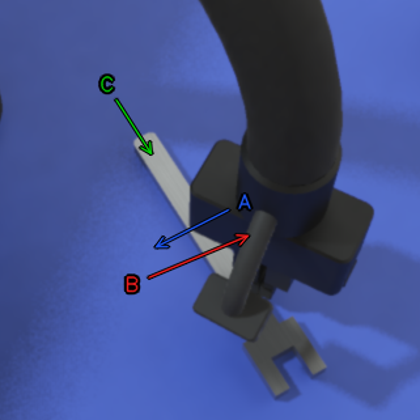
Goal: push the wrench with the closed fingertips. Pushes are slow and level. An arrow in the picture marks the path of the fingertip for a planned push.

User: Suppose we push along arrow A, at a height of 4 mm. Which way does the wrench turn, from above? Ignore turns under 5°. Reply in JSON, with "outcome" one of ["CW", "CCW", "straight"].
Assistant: {"outcome": "CCW"}
